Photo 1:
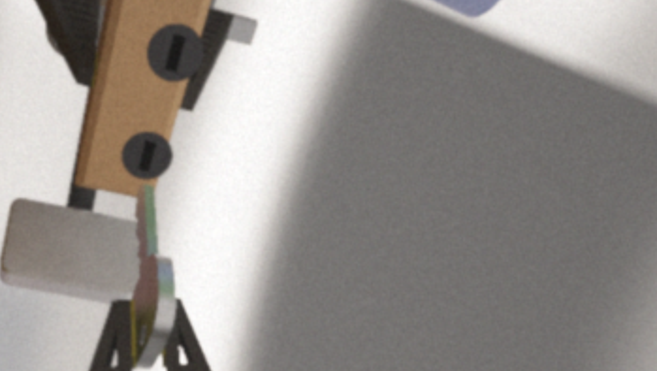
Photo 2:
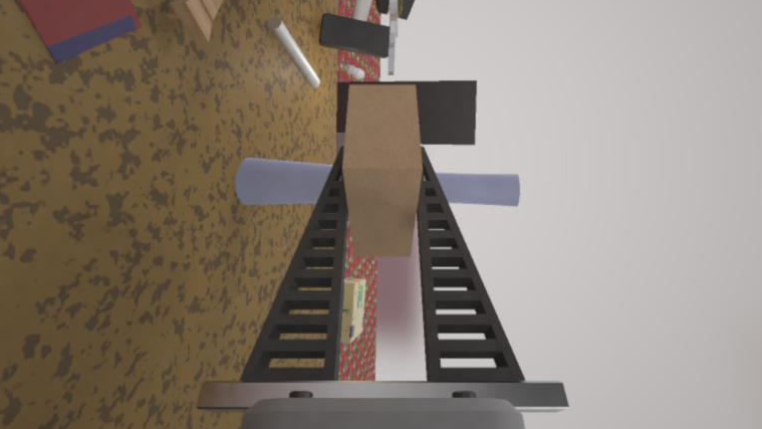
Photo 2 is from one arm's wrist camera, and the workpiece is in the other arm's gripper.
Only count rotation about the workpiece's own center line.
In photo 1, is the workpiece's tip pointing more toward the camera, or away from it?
away

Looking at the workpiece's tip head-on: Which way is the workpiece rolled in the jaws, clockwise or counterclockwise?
counterclockwise

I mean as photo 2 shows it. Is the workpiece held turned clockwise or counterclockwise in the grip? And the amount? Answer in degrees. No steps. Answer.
counterclockwise, 19 degrees
